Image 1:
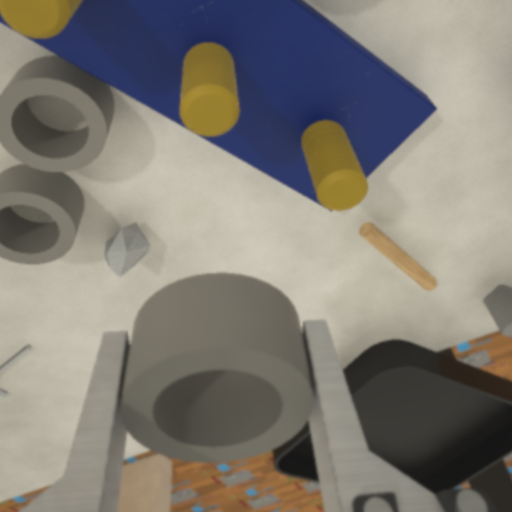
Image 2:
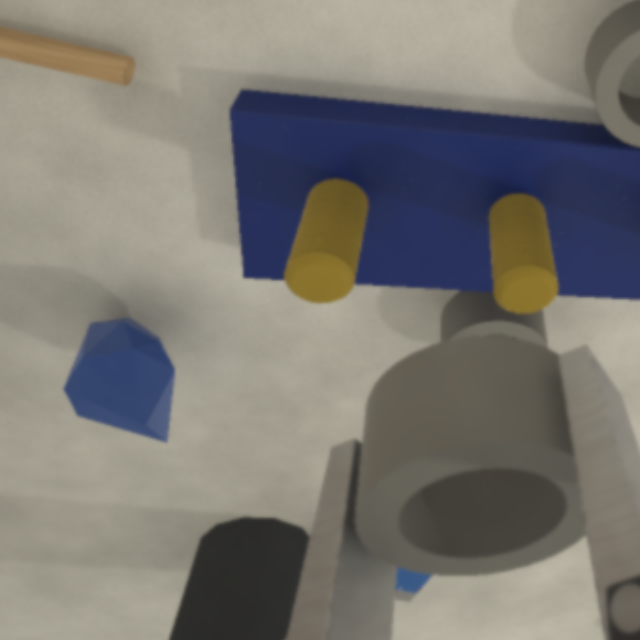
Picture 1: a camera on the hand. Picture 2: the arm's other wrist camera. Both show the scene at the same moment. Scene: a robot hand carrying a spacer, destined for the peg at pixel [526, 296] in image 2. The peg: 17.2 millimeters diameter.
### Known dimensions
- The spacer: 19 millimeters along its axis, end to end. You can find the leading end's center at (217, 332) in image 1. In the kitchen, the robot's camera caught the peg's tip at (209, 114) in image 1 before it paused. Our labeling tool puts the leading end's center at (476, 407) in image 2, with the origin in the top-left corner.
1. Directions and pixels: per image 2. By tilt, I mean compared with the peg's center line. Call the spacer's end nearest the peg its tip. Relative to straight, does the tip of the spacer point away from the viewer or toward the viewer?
toward

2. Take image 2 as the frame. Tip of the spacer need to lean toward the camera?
No

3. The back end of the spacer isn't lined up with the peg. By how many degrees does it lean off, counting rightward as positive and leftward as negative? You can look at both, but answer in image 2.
+2°

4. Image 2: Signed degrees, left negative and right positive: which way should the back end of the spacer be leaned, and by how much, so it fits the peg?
-2°

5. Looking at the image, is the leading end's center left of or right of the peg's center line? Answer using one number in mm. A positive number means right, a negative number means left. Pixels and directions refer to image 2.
-12.3

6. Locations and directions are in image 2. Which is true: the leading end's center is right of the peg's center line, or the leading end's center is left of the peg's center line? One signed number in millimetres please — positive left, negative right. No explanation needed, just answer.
12.3

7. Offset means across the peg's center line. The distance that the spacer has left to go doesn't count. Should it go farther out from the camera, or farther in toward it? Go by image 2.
Farther out from the camera, 25.7 mm.

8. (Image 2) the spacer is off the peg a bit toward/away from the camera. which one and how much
toward, 25.7 mm
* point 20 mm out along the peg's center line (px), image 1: (210, 153)
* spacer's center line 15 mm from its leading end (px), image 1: (218, 392)
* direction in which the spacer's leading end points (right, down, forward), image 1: [-0.07, -0.51, 0.86]
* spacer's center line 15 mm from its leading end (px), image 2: (482, 491)
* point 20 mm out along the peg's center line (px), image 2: (534, 356)
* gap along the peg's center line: 51.4 mm
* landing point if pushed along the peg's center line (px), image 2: (471, 223)
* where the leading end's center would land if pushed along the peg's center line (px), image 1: (213, 193)

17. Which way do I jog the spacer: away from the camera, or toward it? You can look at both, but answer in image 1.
toward

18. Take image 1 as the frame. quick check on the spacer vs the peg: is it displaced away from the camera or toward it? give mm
away from the camera, 28.5 mm
